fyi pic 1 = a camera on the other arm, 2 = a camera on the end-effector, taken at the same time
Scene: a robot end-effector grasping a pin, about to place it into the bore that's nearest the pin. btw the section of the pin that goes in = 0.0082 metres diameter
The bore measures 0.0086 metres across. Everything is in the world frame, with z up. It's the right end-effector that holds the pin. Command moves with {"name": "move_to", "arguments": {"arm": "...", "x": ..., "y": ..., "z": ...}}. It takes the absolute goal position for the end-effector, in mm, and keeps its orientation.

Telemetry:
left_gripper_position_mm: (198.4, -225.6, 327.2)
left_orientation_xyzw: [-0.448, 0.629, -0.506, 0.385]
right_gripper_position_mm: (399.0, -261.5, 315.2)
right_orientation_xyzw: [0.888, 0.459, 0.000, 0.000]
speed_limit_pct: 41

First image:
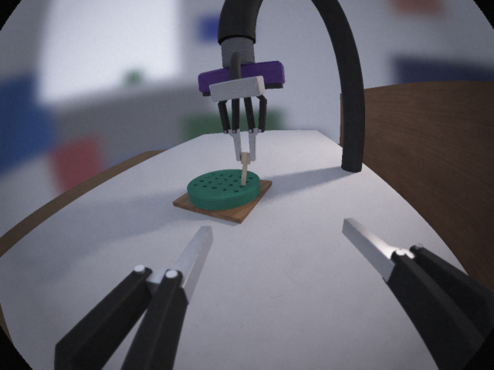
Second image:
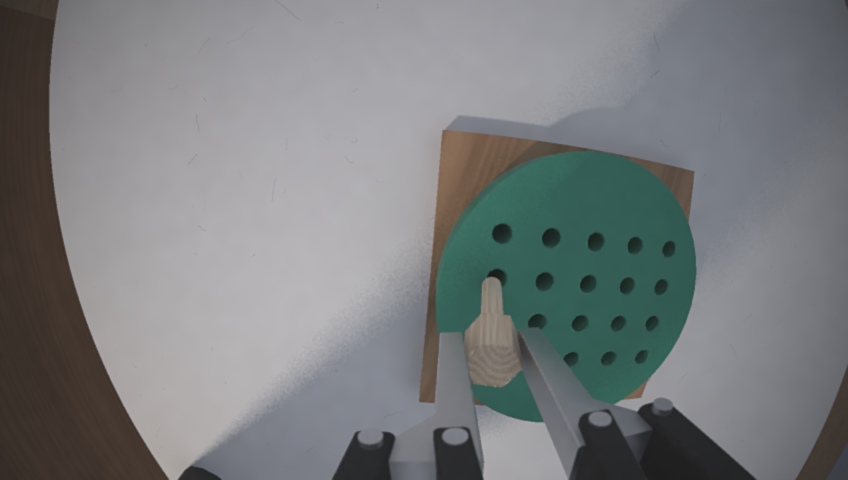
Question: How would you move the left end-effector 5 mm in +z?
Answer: {"name": "move_to", "arguments": {"arm": "left", "x": 198.4, "y": -225.6, "z": 332.2}}

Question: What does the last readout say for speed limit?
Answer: 41%
